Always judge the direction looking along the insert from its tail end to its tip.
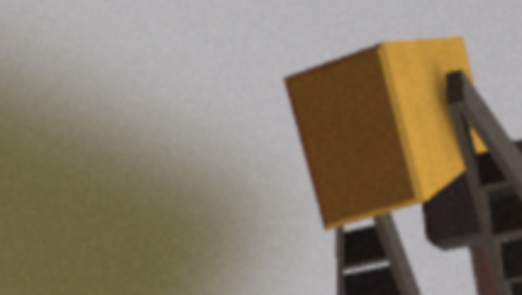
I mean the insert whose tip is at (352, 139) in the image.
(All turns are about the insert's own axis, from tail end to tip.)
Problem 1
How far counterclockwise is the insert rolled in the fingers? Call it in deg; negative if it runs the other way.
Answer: -4
